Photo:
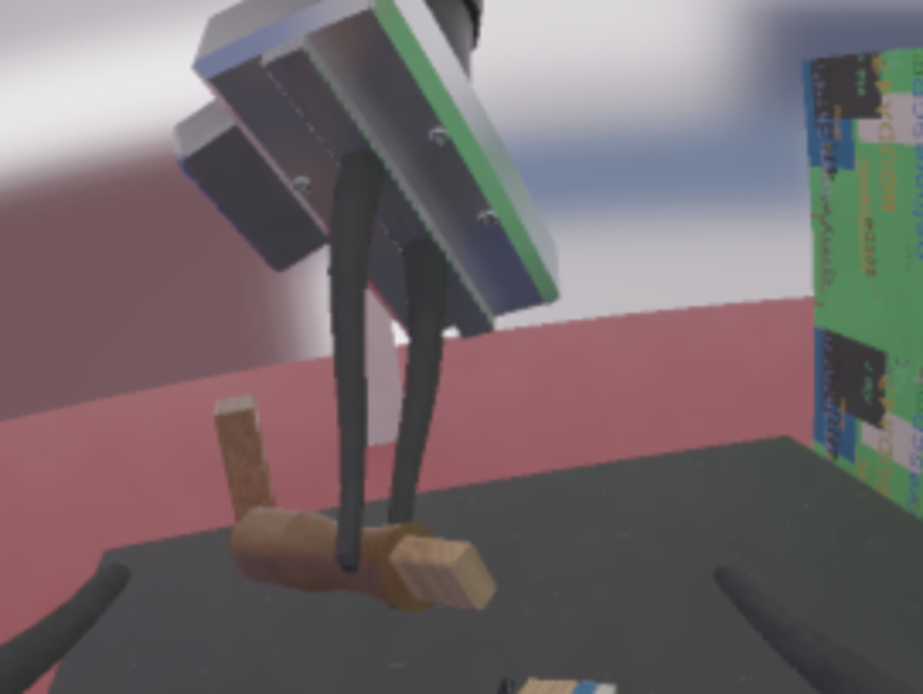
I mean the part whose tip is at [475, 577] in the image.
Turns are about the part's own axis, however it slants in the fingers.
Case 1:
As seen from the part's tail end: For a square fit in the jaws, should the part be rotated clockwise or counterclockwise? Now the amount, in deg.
Clockwise, 20°

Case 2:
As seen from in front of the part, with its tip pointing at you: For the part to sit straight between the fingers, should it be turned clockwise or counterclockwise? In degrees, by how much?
Counterclockwise, 20°
